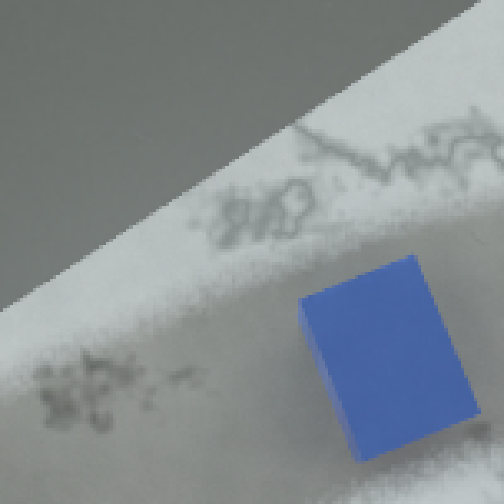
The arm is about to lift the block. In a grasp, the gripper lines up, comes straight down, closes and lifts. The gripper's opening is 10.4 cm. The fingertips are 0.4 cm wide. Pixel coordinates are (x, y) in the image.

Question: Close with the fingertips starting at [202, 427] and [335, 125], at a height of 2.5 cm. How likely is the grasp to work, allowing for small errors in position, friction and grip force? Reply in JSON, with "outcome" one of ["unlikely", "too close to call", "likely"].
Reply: {"outcome": "unlikely"}
